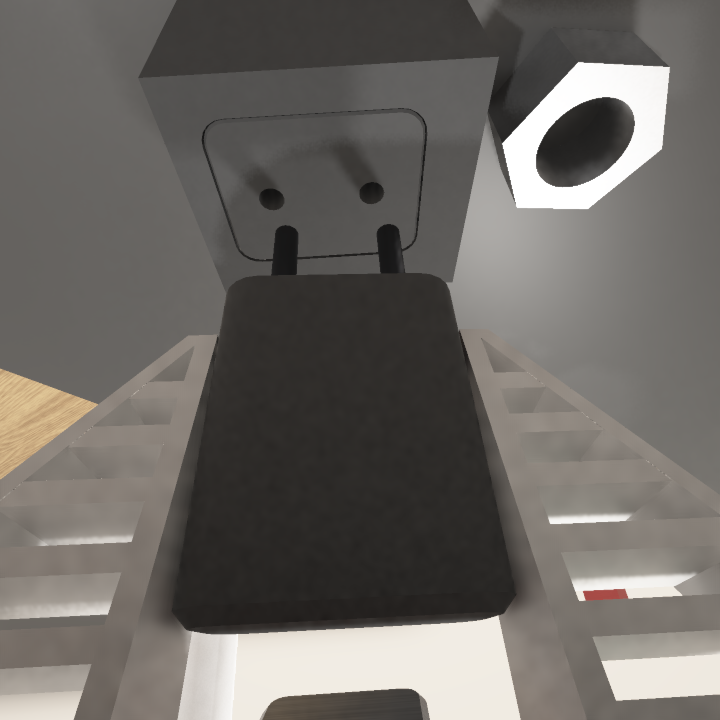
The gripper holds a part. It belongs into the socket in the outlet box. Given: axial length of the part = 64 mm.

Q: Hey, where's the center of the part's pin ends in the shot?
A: (337, 232)

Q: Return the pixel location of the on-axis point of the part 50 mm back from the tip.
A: (344, 497)

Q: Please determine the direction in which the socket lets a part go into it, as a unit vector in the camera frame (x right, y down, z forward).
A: [-0.06, -0.82, 0.56]

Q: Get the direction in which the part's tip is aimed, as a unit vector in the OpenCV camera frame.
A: [-0.05, -0.82, 0.56]

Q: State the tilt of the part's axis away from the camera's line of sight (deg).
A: 39°

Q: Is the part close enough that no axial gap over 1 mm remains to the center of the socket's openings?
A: no

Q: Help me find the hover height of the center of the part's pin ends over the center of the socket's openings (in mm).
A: 6 mm

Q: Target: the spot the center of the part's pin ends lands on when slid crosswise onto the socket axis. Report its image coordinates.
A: (322, 217)

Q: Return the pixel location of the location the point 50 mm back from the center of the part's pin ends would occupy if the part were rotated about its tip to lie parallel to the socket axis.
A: (350, 497)

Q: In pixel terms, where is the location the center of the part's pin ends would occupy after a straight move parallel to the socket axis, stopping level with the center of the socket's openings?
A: (336, 211)

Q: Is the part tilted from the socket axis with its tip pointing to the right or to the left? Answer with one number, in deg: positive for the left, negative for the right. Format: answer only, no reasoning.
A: -1

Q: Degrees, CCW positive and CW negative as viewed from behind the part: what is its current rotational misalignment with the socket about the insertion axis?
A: -3°

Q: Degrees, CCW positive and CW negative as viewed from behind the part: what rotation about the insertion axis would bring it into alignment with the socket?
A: 3°

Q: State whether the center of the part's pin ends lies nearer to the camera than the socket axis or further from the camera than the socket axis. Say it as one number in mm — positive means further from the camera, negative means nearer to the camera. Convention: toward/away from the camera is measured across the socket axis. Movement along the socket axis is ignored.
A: 3

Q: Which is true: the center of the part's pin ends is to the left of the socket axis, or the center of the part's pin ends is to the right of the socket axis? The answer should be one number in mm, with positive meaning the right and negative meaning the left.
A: 3

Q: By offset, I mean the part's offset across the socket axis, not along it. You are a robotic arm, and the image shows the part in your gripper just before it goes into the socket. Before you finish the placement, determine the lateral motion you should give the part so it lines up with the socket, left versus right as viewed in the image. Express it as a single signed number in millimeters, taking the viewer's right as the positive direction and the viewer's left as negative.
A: -3 mm

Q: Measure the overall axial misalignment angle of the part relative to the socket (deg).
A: 1°
